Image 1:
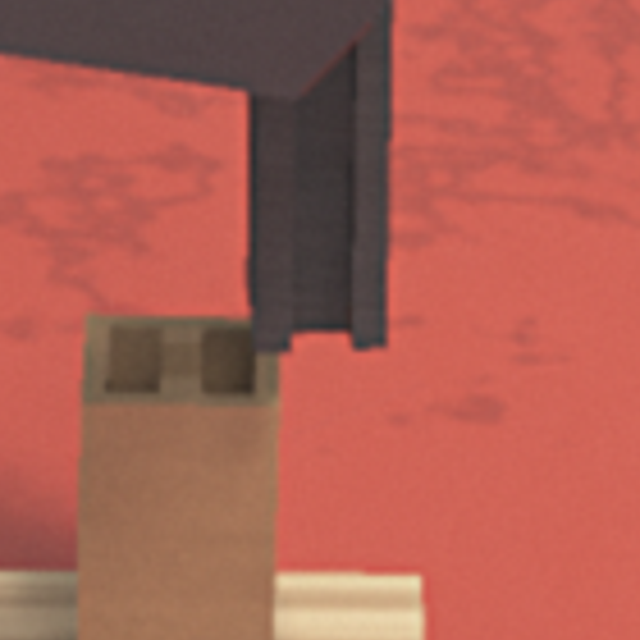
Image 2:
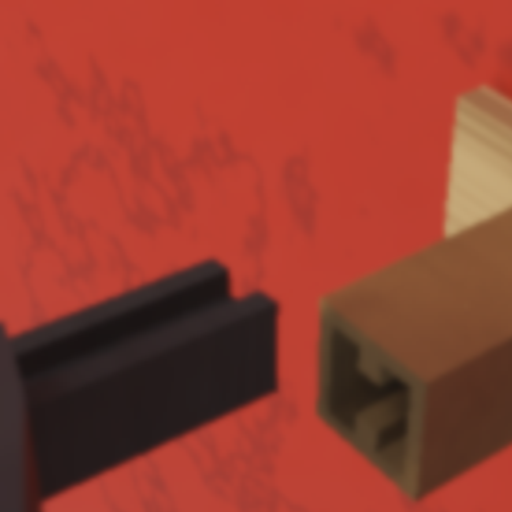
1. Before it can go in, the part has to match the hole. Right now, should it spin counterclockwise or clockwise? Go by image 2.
clockwise

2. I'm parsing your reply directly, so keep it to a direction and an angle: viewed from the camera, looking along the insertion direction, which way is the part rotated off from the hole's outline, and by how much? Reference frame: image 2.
counterclockwise 5°

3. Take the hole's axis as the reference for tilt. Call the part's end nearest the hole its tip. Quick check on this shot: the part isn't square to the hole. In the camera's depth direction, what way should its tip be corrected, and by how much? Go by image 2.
Toward the camera, 3°

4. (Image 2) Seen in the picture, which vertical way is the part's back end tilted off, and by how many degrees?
Up, 2°

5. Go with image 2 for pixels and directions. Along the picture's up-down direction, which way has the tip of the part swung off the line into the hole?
Downward

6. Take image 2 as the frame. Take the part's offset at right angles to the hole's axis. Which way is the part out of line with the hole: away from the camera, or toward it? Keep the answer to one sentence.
It is out of line away from the camera.

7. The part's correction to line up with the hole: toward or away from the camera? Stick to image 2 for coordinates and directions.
Toward

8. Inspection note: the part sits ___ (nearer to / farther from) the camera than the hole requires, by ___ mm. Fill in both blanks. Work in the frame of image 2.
Farther from, 2.3 mm

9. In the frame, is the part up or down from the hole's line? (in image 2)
It's up from the line in the frame.

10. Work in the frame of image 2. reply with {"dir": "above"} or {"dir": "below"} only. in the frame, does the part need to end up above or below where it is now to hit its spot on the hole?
{"dir": "below"}

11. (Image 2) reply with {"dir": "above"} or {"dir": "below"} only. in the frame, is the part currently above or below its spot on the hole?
{"dir": "above"}
